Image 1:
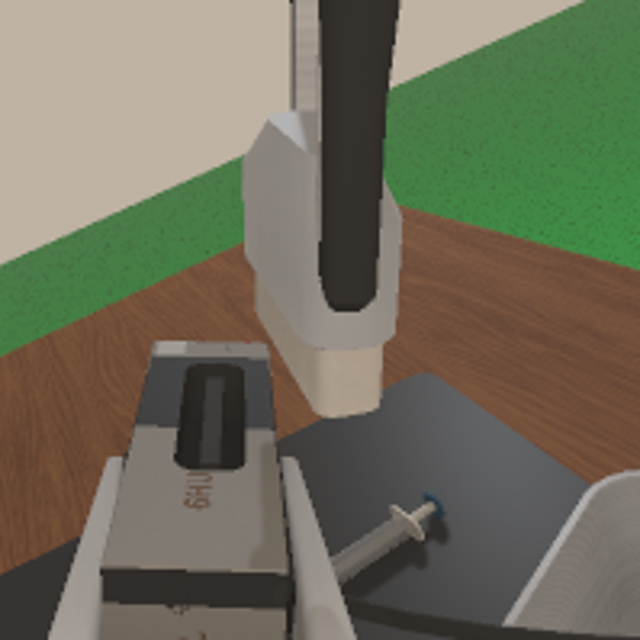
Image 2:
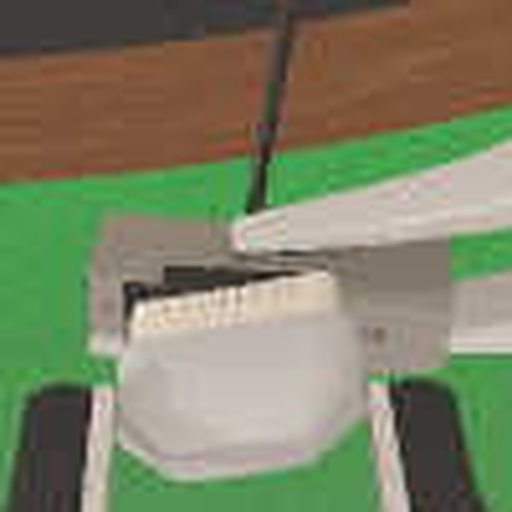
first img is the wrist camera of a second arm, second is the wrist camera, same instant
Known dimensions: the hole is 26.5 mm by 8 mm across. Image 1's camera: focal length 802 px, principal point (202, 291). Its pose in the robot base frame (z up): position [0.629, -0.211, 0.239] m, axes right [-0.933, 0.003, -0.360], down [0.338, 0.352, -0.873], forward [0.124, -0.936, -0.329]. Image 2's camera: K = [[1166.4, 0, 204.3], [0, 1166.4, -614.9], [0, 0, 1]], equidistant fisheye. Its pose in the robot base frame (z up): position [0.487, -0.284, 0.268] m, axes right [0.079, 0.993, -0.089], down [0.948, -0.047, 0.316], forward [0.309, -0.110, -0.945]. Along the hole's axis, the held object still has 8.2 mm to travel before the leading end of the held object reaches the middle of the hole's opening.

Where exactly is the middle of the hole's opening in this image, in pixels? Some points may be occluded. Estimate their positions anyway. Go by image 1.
(212, 410)
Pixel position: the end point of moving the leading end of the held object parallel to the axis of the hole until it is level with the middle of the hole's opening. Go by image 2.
(241, 267)
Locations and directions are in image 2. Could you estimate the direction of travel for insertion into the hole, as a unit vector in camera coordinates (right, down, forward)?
[0.11, 0.05, 0.99]
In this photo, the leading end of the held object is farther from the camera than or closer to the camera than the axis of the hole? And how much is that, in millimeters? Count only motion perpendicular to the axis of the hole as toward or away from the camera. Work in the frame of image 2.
11.6 mm closer
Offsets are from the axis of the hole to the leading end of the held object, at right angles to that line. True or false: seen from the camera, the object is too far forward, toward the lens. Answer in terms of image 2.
True
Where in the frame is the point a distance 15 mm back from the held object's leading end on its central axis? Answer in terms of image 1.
(313, 237)
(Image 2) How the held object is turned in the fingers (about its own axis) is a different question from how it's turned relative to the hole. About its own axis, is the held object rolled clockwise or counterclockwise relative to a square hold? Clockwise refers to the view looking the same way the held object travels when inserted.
counterclockwise
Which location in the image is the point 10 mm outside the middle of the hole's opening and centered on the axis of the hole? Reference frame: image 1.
(213, 336)
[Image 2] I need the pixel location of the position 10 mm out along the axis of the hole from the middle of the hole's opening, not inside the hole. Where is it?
(230, 373)
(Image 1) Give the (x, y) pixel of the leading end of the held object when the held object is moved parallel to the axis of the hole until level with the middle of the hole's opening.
(308, 415)
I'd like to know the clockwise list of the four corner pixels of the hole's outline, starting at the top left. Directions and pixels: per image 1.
(186, 362), (244, 364), (246, 472), (172, 469)
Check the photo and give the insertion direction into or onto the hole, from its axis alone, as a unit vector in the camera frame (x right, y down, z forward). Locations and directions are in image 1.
[-0.01, 0.94, 0.35]
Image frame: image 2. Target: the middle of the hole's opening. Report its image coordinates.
(237, 326)
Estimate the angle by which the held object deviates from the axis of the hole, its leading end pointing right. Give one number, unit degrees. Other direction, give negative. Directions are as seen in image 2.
-7
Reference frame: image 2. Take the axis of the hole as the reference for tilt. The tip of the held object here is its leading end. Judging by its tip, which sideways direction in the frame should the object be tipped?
Right
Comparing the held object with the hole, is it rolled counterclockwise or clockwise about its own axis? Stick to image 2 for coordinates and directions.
counterclockwise
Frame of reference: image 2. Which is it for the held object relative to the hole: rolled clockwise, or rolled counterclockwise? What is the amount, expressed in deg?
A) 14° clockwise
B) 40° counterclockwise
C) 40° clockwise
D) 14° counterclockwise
D
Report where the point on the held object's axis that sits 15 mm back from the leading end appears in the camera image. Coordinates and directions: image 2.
(239, 387)
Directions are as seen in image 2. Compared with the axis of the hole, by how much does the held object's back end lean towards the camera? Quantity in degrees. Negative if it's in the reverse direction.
-3
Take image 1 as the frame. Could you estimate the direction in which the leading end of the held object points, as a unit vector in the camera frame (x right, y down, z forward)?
[0.05, 0.89, 0.45]
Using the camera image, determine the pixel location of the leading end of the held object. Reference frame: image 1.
(312, 354)
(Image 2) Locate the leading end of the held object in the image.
(236, 305)
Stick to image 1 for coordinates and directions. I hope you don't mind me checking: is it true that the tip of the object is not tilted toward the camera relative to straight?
Yes
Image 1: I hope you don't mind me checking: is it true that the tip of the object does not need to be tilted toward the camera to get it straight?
No
